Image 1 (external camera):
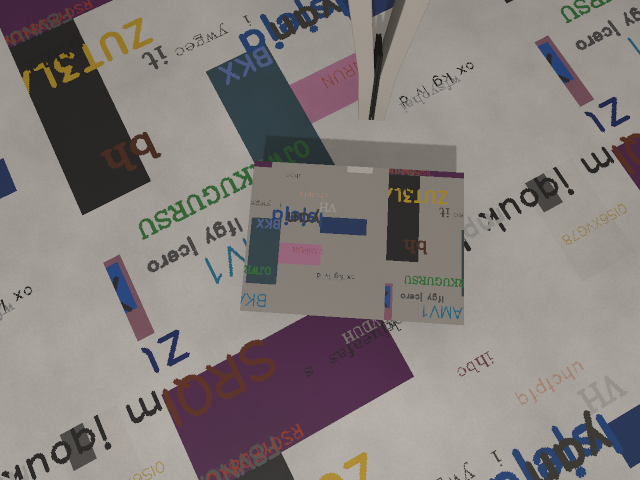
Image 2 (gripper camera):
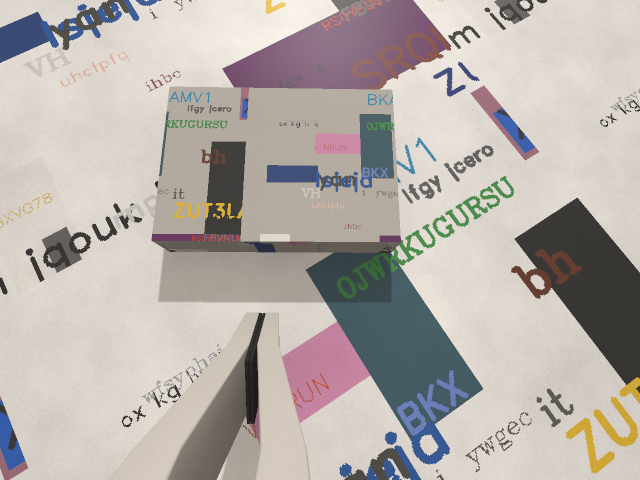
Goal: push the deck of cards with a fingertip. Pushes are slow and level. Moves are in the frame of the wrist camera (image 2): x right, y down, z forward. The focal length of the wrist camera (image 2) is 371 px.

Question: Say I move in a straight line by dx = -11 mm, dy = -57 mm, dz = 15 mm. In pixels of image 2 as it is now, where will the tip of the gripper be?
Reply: (242, 195)

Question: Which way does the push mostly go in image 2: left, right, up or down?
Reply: up

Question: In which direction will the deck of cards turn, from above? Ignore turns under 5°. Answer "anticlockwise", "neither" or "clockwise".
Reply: clockwise
